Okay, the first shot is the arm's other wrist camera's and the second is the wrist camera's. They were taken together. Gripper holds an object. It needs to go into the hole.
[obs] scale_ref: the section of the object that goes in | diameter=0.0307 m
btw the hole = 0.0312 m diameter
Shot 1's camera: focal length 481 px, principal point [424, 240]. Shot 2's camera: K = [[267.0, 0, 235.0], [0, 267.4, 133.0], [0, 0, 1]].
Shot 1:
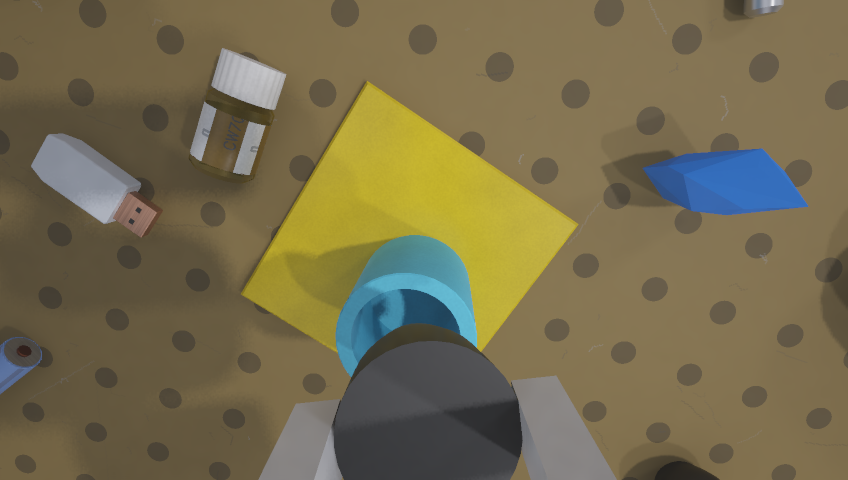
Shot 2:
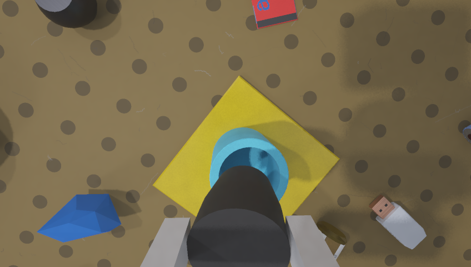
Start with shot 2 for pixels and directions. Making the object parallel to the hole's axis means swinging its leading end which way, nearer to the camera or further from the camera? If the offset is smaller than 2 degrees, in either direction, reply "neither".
Further
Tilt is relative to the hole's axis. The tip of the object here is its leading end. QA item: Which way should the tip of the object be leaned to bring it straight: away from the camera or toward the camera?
The tip should be leaned 9.4° away from the camera.
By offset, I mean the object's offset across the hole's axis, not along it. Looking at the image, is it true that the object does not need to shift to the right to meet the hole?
No
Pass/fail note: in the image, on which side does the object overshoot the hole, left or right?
Left
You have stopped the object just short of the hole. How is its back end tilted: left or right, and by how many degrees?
Left, 10.6°
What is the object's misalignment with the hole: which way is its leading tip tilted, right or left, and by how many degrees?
Right, 10.6 degrees
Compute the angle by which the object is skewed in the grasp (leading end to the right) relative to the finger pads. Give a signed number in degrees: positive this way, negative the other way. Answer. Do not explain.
+4.9
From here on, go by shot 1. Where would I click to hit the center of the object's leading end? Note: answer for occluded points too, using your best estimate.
[417, 372]
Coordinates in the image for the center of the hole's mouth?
[405, 341]
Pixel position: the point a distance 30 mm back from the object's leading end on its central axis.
[427, 422]
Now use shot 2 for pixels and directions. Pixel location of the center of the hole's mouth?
[249, 177]
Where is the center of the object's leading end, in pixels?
[243, 190]
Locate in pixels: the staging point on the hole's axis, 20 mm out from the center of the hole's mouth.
[254, 191]
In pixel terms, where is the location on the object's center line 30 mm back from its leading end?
[238, 239]
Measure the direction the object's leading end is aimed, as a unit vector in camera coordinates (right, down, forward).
[0.08, -0.34, 0.94]
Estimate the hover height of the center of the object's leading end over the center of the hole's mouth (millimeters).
18.0 mm
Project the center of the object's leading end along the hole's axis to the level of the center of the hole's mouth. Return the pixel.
[240, 177]
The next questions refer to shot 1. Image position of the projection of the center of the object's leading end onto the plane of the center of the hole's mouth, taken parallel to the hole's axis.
[421, 339]
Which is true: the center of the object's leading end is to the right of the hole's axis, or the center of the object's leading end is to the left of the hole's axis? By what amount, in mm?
Right, 4.4 mm
